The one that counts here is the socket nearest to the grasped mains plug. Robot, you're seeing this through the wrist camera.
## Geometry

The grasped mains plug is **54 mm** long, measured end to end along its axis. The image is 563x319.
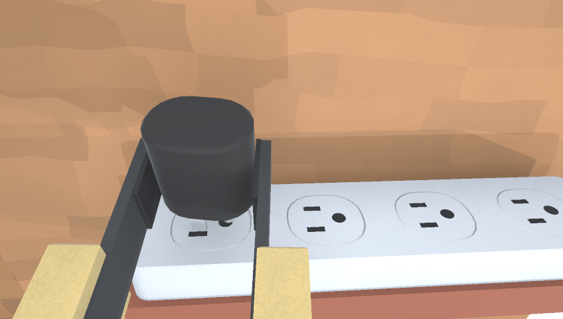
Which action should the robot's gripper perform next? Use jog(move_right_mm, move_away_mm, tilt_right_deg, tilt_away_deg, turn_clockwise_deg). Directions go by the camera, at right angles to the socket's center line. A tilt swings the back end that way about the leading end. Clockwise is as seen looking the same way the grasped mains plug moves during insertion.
jog(-1.8, -0.7, 3, 11, -9)
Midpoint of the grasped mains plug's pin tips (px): (215, 217)
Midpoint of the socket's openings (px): (211, 222)
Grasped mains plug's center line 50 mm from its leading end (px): (199, 130)
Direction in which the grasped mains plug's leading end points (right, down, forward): [-0.02, 0.68, 0.73]
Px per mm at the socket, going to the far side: 1.6
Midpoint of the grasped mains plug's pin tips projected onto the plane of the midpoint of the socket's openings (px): (215, 220)
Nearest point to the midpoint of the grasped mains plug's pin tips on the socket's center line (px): (211, 219)
